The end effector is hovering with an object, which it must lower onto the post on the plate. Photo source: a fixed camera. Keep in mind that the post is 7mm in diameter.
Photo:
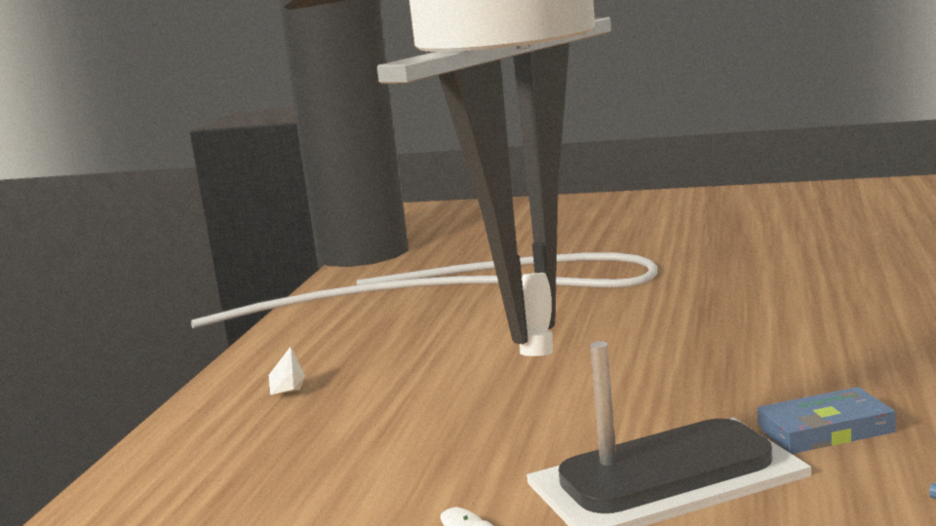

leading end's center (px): (536, 353)
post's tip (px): (598, 344)
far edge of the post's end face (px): (598, 341)
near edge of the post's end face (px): (599, 347)
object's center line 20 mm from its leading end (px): (535, 303)
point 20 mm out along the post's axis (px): (595, 297)
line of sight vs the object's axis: 79 deg
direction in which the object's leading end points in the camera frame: [0.03, 0.99, 0.11]
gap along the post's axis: 1.3 mm
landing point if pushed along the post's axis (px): (536, 356)
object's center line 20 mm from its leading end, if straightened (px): (531, 305)
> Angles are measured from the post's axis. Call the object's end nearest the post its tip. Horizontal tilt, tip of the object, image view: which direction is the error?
Left
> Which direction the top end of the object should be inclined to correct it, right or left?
It should be inclined to the left.
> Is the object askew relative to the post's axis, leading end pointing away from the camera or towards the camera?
towards
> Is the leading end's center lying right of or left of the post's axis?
left
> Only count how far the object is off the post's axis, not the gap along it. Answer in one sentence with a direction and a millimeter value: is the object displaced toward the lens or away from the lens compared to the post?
It is displaced 7.3 mm toward the lens.
